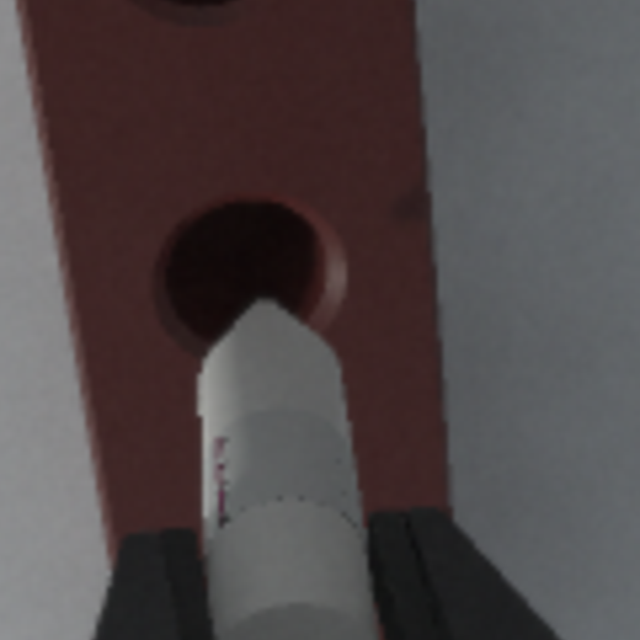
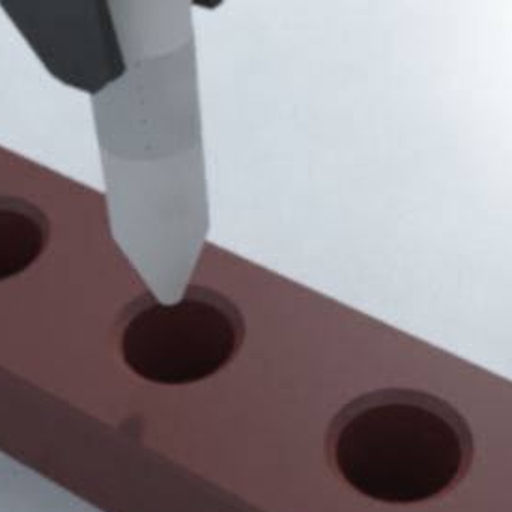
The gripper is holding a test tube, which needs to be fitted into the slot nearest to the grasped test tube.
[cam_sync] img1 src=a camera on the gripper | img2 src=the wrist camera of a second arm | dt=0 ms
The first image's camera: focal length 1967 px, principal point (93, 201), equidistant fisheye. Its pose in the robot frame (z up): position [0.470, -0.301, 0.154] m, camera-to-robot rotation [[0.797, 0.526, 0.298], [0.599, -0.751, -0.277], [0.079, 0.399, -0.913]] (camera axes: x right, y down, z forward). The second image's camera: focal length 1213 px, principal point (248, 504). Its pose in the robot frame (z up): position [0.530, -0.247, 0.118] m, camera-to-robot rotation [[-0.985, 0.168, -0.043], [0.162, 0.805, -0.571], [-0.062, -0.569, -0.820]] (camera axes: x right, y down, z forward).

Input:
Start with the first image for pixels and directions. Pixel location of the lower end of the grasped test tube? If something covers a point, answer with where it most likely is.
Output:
(264, 315)

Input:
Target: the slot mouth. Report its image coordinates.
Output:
(249, 281)

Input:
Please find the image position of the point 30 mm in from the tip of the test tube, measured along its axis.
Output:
(287, 570)

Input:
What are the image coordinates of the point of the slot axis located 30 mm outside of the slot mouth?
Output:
(319, 486)

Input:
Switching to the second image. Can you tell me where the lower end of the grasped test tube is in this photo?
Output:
(169, 296)

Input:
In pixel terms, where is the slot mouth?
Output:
(176, 333)

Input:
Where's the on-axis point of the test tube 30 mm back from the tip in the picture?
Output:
(136, 25)

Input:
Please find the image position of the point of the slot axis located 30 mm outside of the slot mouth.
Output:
(140, 106)

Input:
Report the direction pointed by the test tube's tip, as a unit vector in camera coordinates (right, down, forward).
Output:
[0.05, 0.67, 0.74]

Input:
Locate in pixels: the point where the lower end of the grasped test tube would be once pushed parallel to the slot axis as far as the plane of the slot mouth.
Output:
(176, 335)

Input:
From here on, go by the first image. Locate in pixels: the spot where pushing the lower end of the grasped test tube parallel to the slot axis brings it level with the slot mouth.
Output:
(252, 280)

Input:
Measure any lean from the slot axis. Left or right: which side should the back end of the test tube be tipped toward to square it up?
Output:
Right

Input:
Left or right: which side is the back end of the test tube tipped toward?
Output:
Left

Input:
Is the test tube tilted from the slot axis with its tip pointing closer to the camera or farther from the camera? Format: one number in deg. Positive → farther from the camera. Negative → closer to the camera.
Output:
-2.8

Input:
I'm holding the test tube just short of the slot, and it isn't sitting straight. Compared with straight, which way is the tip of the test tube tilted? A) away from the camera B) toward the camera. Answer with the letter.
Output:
B

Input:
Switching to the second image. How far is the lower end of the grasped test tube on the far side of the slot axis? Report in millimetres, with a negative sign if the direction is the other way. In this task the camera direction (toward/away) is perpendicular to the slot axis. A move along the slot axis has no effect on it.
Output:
-0.2
